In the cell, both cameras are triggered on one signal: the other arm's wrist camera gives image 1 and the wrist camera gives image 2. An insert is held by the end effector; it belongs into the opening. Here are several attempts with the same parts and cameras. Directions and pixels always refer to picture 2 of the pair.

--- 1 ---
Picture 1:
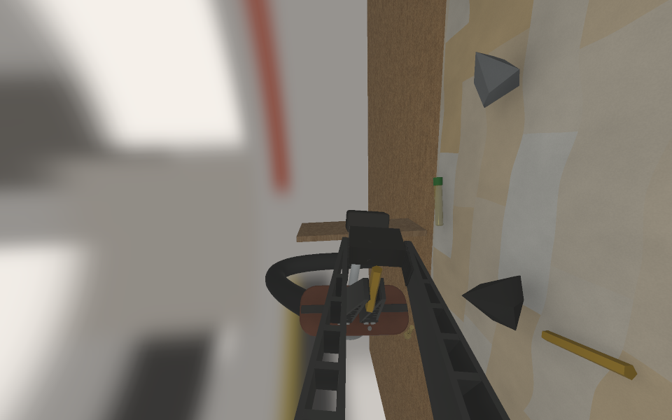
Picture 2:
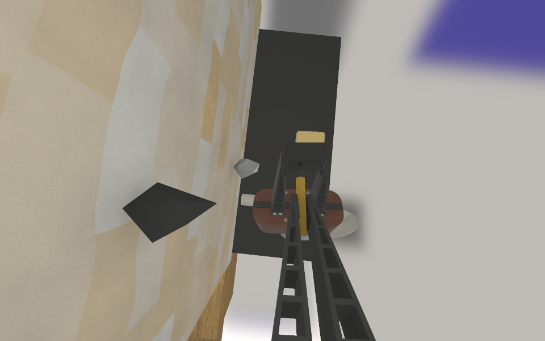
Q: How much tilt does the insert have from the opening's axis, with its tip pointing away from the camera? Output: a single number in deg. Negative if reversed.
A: -2
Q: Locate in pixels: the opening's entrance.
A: (300, 164)
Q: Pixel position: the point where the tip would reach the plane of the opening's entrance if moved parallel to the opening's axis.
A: (300, 165)
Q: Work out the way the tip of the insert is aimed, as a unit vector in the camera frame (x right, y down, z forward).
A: [0.04, -0.91, 0.42]

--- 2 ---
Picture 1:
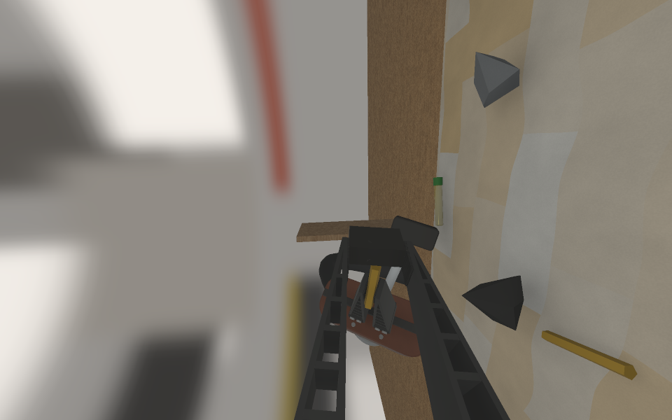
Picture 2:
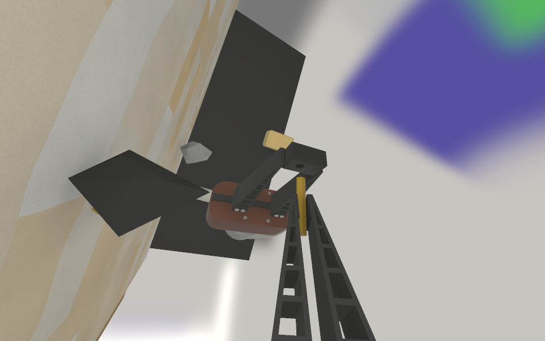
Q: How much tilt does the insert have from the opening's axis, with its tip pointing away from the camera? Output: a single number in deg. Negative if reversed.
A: -1
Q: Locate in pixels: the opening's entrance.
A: (299, 166)
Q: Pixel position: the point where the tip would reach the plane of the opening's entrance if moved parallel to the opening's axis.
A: (300, 167)
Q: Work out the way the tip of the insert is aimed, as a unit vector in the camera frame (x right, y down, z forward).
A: [0.06, -0.89, 0.45]

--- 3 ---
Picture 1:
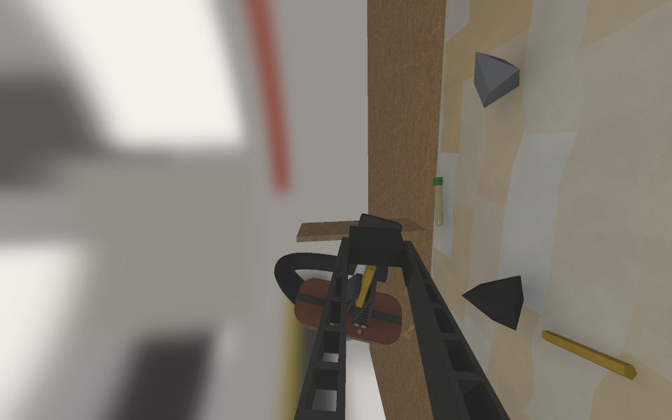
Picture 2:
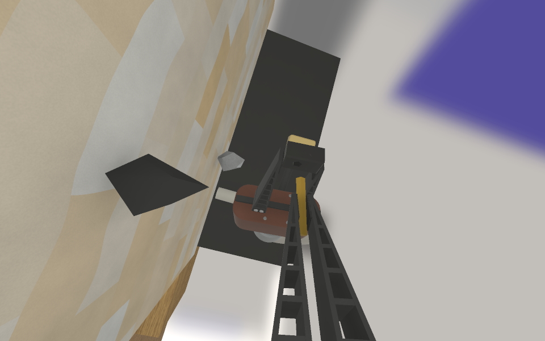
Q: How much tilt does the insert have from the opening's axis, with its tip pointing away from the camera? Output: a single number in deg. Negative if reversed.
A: -1
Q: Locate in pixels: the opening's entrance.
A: (297, 164)
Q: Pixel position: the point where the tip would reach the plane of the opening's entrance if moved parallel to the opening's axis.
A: (301, 164)
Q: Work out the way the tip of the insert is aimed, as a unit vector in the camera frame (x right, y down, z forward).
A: [0.05, -0.88, 0.47]

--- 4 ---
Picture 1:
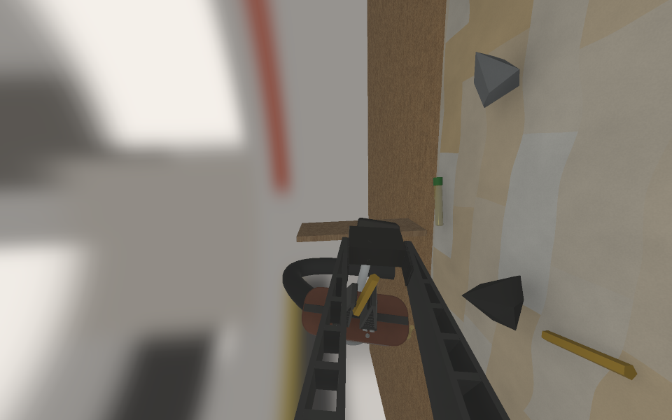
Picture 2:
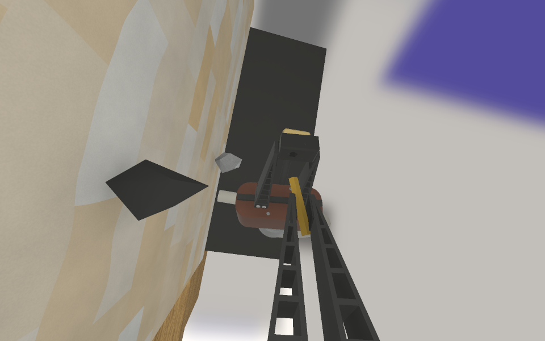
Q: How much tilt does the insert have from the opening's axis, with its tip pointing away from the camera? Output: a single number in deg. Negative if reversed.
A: -4
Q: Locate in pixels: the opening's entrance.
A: (292, 154)
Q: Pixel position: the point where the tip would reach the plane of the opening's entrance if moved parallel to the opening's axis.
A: (292, 154)
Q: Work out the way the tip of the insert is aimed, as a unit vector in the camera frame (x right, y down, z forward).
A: [-0.17, -0.89, 0.42]

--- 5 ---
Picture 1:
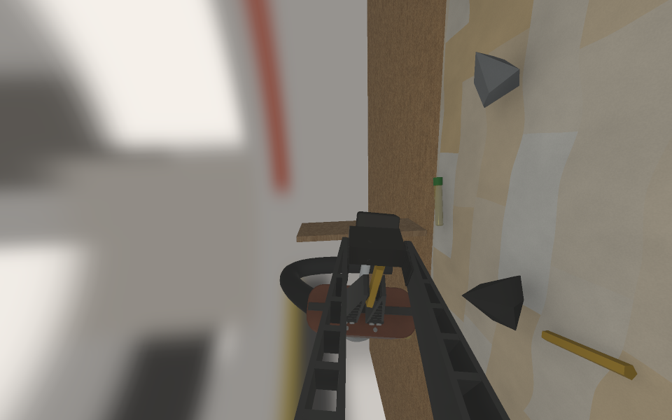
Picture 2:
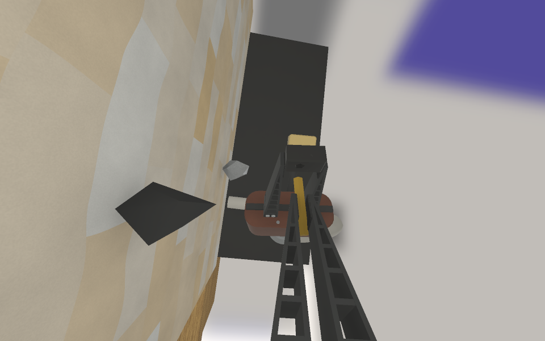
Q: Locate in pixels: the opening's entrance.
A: (299, 166)
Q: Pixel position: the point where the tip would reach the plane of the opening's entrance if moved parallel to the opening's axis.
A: (297, 166)
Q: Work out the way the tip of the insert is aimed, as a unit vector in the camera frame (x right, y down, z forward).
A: [-0.02, -0.88, 0.47]

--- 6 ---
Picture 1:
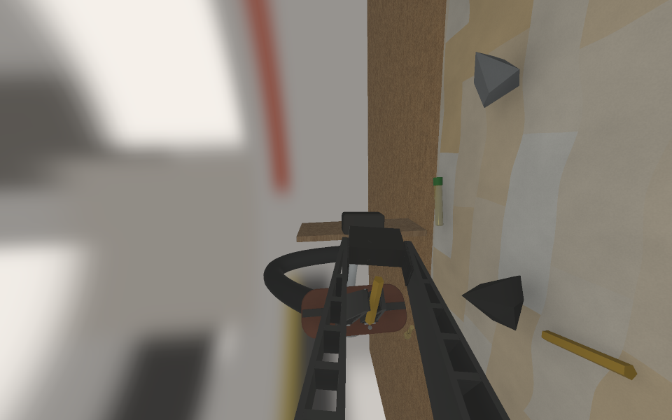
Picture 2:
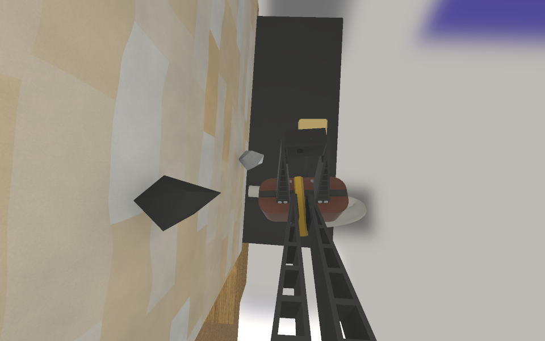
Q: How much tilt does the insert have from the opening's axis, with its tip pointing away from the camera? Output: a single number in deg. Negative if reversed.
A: -8
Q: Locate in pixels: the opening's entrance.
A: (300, 150)
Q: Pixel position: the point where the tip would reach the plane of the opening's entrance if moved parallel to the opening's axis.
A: (297, 152)
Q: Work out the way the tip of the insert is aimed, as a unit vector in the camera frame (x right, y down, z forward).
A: [-0.04, -0.96, 0.29]
